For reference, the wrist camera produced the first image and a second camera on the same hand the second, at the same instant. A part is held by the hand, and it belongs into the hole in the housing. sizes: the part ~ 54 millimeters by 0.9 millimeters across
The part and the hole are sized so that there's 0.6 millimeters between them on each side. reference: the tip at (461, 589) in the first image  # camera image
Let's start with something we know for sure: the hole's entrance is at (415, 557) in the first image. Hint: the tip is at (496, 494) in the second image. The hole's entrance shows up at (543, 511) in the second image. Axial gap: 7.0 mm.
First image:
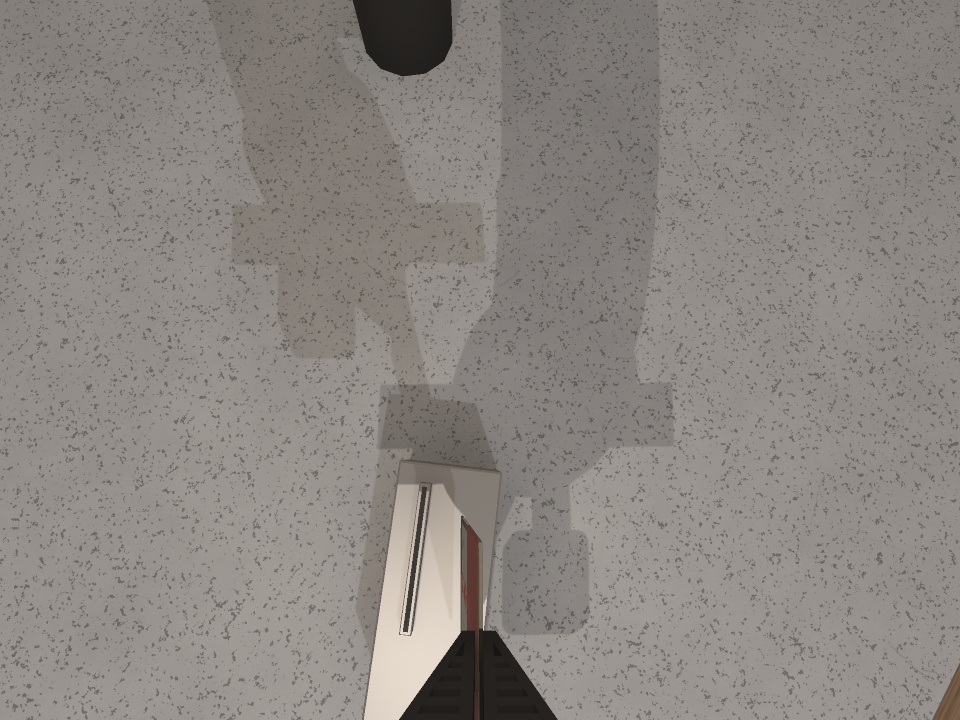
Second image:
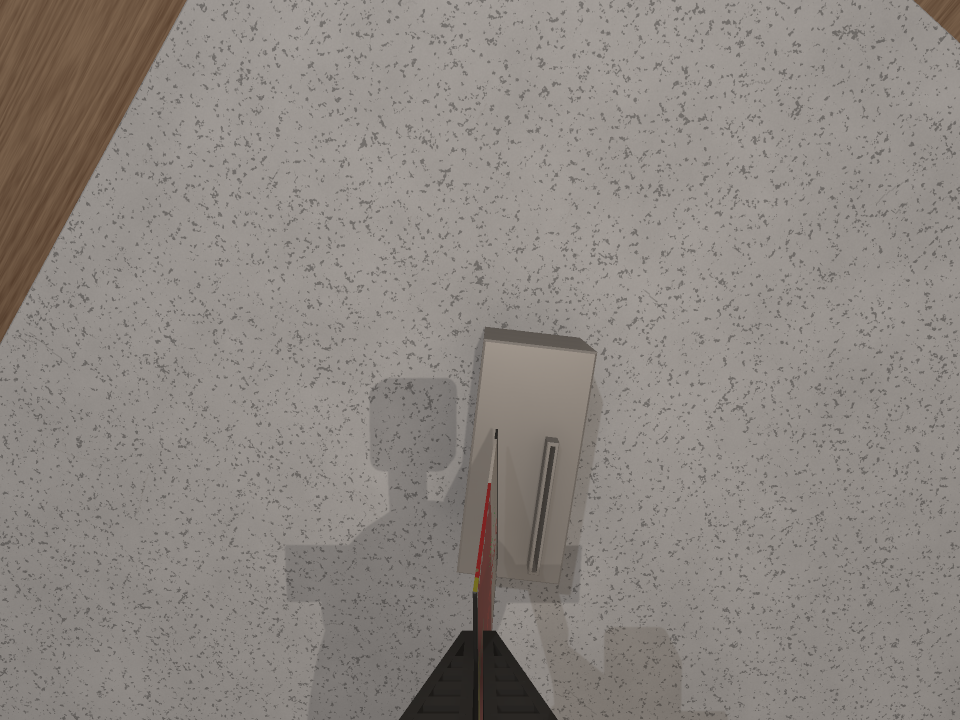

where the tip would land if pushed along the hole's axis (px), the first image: (461, 584)
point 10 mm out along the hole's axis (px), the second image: (546, 524)

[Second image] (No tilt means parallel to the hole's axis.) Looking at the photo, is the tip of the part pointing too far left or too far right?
It's pointing too far right.

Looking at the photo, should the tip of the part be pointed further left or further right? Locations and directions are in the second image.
It should be pointed further left.

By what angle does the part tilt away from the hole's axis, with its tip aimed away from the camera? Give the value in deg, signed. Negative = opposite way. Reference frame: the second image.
-2

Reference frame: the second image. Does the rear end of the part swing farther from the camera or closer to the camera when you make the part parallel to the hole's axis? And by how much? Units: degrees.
2° closer
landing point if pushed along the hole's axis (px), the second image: (496, 486)
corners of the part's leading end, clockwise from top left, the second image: (495, 432), (498, 432), (497, 553), (495, 553)
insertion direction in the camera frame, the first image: [-0.02, 0.19, 0.98]

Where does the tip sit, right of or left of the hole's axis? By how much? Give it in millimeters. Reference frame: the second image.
17.2 mm left

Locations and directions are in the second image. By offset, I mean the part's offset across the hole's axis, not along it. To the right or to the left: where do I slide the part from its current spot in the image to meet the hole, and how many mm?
To the right, 17.2 mm
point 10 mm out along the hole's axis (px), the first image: (412, 562)
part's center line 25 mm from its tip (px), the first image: (465, 606)
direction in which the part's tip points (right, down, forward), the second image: [0.08, -0.24, 0.97]

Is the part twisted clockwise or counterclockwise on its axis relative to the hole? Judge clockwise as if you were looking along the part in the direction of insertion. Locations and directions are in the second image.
counterclockwise

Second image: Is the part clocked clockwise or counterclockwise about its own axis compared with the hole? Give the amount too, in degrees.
7° counterclockwise

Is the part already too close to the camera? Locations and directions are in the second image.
Yes

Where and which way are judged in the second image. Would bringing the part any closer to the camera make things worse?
Yes
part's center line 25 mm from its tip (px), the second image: (493, 533)
